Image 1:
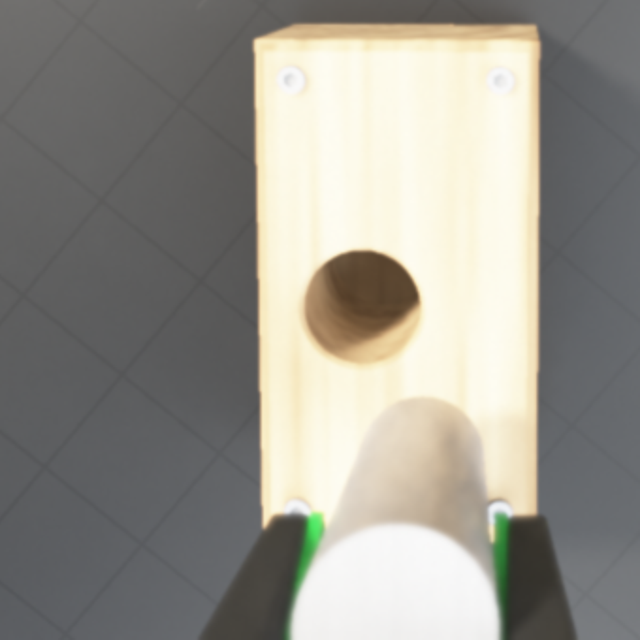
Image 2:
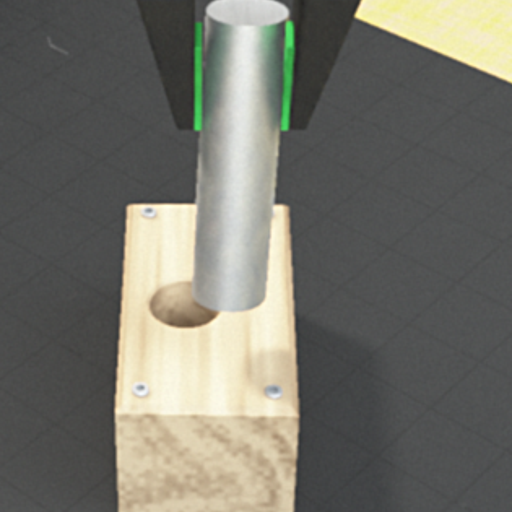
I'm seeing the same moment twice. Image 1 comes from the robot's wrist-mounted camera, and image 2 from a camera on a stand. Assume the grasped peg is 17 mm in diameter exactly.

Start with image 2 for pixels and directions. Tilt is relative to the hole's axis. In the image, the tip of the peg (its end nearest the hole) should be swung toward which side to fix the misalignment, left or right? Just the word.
right

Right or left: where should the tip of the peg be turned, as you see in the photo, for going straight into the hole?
right

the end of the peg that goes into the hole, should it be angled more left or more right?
right

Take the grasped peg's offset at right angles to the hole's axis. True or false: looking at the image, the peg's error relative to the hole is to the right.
True

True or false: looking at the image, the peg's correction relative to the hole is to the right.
False

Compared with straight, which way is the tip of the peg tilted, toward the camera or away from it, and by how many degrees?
Toward the camera, 11°

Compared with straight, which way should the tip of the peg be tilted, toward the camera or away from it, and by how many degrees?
Away from the camera, 11°

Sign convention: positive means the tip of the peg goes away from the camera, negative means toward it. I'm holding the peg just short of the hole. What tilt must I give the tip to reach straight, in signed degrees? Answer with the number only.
11

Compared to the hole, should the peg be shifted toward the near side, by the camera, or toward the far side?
Toward the far side, 16 mm.

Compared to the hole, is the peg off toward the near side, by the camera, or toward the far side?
Toward the near side, 16 mm.
